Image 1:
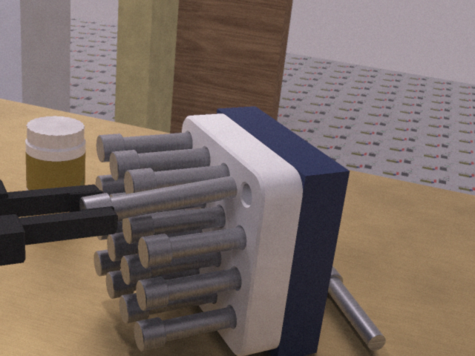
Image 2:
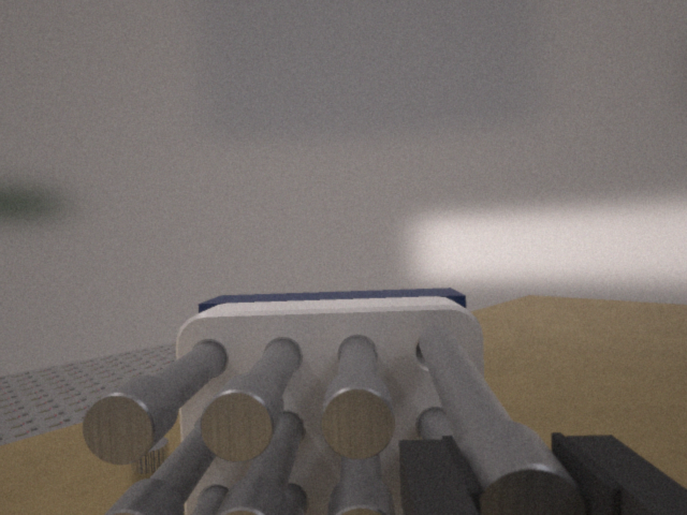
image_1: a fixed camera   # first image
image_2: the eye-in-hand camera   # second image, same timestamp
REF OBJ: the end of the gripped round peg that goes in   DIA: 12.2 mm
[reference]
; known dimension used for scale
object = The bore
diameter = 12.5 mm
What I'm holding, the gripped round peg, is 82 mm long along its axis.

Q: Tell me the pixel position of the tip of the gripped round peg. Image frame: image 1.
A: (232, 187)
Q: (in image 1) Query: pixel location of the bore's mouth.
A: (245, 194)
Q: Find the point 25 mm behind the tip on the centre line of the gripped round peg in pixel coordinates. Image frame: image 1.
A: (189, 194)
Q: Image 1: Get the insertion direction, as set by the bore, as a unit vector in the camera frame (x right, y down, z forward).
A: [0.89, -0.10, 0.45]
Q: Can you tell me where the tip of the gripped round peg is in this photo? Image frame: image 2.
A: (437, 342)
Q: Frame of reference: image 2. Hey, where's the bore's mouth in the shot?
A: (433, 352)
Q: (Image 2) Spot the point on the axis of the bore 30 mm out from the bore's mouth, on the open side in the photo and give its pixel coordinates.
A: (451, 378)
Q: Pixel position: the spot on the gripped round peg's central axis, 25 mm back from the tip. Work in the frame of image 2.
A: (451, 370)
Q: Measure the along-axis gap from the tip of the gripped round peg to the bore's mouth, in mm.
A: 9.0
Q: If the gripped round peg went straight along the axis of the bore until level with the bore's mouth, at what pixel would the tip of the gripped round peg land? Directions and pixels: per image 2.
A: (432, 336)
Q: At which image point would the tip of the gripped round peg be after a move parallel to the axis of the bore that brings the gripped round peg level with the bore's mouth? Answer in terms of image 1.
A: (246, 185)
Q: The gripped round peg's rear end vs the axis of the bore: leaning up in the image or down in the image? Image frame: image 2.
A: Down
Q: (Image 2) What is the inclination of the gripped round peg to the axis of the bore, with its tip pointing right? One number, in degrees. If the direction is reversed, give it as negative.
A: 1
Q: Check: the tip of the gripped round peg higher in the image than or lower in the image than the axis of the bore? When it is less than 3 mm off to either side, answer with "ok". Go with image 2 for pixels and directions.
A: Higher
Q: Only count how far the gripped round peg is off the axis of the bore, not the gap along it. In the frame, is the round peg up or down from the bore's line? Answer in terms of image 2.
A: It's up from the line in the frame.
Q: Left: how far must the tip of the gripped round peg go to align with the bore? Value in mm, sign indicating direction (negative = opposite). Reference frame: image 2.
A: -0.4
